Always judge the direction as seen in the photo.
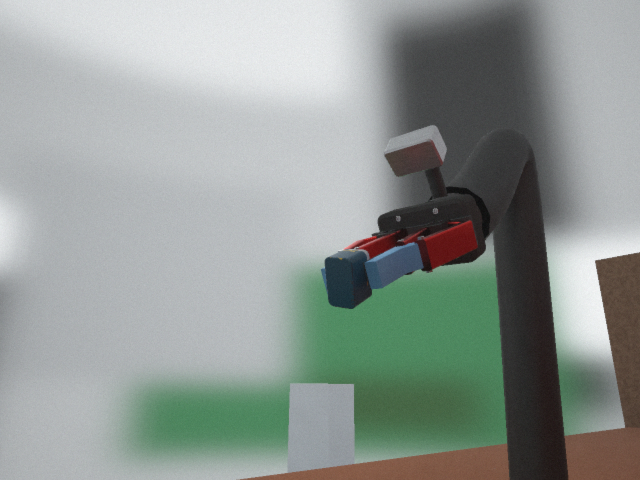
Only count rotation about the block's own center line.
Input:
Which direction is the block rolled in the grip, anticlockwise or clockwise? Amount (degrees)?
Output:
clockwise, 12°
